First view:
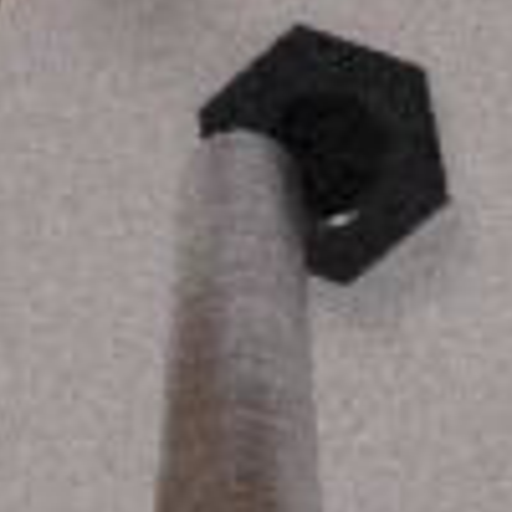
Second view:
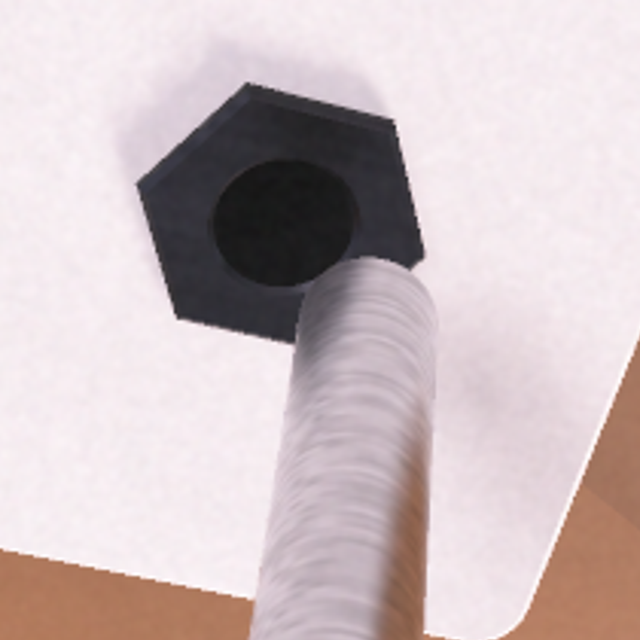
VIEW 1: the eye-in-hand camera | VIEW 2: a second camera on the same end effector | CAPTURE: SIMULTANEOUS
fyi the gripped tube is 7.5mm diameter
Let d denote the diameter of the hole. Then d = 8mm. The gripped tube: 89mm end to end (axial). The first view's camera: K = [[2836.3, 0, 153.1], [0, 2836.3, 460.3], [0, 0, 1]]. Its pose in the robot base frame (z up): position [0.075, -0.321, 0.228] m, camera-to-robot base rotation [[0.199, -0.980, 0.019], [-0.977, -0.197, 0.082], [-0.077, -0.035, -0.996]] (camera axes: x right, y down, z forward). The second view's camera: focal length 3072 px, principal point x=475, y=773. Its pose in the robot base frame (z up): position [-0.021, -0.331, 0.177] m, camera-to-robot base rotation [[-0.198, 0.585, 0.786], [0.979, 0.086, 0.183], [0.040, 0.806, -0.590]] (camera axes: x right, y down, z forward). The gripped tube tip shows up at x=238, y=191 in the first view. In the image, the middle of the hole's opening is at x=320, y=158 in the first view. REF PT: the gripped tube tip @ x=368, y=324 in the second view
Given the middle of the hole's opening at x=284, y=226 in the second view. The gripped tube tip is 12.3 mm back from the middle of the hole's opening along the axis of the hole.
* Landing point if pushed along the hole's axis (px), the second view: x=344, y=217
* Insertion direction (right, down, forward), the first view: [0.17, -0.24, 0.95]
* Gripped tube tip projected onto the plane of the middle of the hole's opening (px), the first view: x=267, y=162
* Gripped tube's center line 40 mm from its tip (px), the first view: x=238, y=447

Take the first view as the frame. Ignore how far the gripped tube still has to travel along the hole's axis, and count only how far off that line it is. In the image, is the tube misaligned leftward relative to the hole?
Yes

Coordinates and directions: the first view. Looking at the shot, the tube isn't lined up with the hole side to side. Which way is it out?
Left
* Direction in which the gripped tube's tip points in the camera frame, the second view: [0.01, -0.49, 0.87]
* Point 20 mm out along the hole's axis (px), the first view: x=278, y=207
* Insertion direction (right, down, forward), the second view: [-0.14, -0.61, 0.78]

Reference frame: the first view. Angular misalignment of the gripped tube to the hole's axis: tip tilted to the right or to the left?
Left

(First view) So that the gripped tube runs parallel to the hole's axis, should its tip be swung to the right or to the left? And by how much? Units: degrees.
Right, 8 degrees
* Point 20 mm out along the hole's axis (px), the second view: x=319, y=408

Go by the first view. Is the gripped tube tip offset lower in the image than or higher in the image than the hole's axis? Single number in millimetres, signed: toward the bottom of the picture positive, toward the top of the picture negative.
0
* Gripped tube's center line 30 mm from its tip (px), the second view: x=344, y=566
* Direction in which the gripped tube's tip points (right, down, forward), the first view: [0.03, -0.38, 0.92]

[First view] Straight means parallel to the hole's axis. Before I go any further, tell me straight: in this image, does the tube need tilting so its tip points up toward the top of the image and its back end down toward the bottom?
No

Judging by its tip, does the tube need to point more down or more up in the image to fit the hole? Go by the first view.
down
